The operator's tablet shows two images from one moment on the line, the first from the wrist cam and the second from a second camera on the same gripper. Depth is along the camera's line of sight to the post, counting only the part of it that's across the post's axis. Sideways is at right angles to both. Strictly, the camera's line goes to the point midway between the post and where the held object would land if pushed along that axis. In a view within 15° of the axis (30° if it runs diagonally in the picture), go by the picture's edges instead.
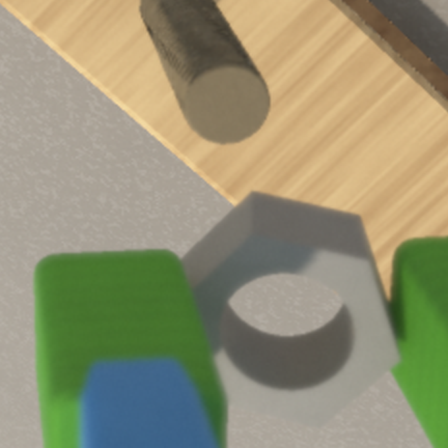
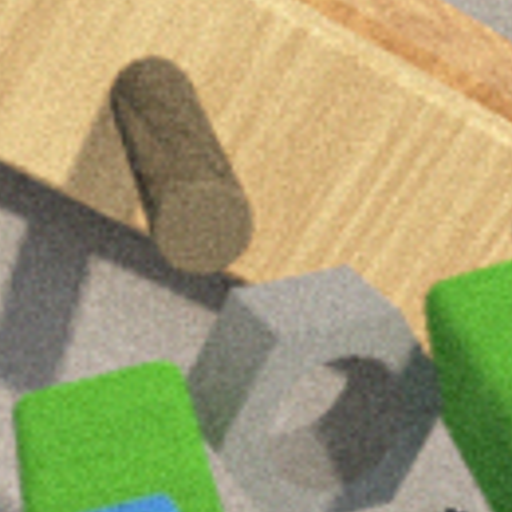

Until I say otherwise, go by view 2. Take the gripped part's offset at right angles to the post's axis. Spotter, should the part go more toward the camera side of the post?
No
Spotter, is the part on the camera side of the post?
Yes
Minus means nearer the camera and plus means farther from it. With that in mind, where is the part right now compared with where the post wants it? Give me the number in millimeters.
-2.4 mm
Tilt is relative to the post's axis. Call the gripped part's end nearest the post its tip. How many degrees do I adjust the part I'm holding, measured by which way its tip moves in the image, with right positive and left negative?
12.4°
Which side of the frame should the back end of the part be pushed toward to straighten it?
Left
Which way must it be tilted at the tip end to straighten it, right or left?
right
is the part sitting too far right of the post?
yes
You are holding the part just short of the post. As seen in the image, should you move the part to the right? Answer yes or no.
No
